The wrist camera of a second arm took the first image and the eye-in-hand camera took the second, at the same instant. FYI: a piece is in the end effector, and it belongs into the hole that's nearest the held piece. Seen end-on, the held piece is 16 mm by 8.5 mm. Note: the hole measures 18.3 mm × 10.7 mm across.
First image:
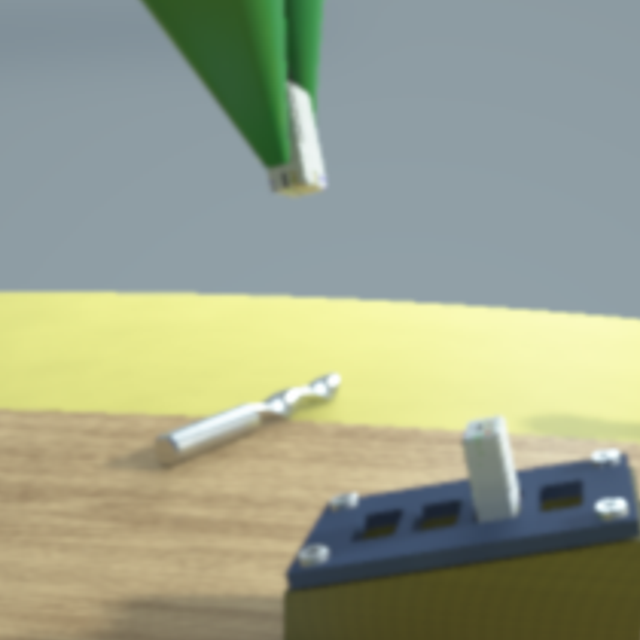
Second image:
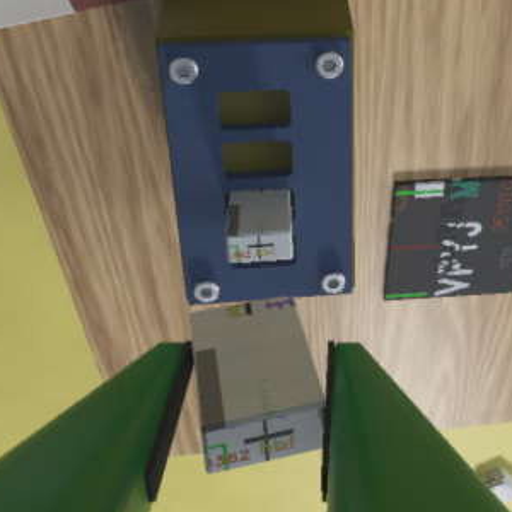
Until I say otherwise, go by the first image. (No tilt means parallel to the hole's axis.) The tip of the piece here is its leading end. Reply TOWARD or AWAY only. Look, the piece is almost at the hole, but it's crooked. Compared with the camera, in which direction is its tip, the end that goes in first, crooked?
TOWARD
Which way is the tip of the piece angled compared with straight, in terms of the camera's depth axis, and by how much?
Toward the camera, 9°
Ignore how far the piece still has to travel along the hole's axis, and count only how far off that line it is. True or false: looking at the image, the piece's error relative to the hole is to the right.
True
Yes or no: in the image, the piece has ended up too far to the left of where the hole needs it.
No
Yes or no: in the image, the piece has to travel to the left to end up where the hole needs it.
Yes
